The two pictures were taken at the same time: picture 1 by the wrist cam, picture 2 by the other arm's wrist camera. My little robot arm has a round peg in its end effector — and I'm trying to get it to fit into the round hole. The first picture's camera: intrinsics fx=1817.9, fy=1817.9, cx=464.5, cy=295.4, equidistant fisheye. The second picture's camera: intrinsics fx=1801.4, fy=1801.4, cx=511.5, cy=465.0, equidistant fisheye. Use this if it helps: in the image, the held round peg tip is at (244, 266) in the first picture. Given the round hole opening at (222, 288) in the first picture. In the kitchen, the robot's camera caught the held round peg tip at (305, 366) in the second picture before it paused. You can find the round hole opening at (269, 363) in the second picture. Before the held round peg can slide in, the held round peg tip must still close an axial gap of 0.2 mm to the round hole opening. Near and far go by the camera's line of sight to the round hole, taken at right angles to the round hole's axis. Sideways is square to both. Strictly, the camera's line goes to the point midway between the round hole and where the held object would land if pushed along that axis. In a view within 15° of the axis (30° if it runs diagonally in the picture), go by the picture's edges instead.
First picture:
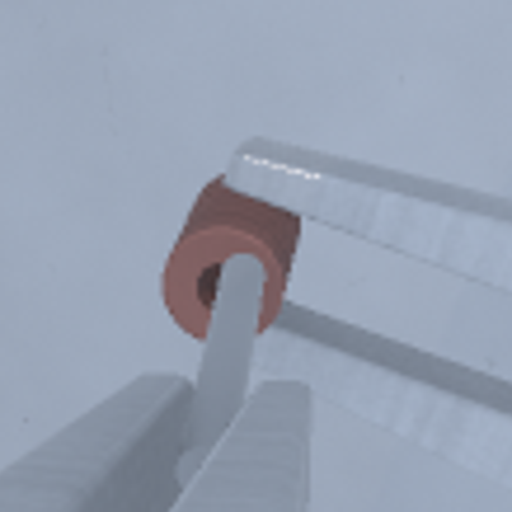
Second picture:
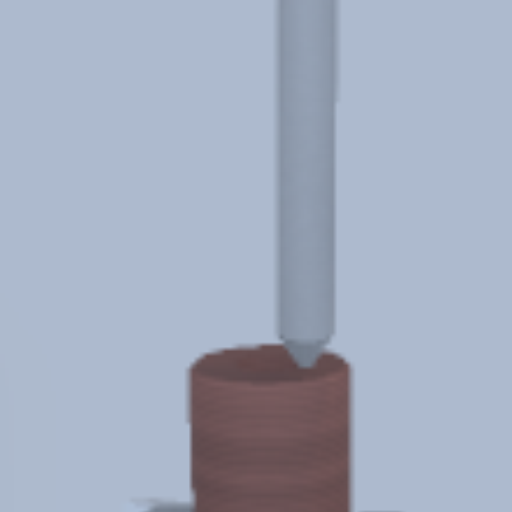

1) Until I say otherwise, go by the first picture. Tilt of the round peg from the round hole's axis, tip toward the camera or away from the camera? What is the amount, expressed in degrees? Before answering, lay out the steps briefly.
Tip at (244, 266)
30 mm back along its center line: (223, 378)
If it were straight, that would be at (207, 379)
The difference has a component of 5.6 px toward the camera
At about 11.61 px/mm, that's 5.6 / 11.61 = 0.5 mm
Its back end leans asin(0.5 / 30) = 1° that way, so its tip points away from the camera
Answer: 1° away
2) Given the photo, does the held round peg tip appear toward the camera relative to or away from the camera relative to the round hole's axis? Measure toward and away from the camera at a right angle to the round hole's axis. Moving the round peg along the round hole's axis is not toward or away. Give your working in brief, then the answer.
The first picture: tip at (244, 266), round hole at (222, 288)
The second picture: tip at (305, 366), round hole at (269, 363)
Let g be the gap along the axis, d the offset away from the first picture's camera, and s the offset to the right in the first picture
s ≈ 1.3 mm
In the first picture it looks -2.7 mm out along the axis: 0.33 g + 0.94 d - 0.01 s = -2.7
In the second picture it looks -0.3 mm out along the axis: 0.97 g + 0.05 d - 0.24 s = -0.3
Solving: g = 0.2 mm, d = -2.9 mm
Answer: Toward
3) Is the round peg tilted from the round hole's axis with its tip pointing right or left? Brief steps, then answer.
Tip at (244, 266)
30 mm back along its center line: (223, 378)
If it were straight, that would be at (207, 379)
The difference has a component of 14.7 px right
At about 12.52 px/mm, that's 14.7 / 12.52 = 1.2 mm
Its back end leans asin(1.2 / 30) = 2° that way, so its tip points left
Answer: Left
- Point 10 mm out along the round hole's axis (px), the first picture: (210, 322)
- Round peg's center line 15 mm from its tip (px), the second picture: (306, 160)
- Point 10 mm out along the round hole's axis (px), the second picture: (267, 228)
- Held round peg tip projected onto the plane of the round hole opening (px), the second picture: (305, 369)
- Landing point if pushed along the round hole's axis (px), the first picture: (245, 265)
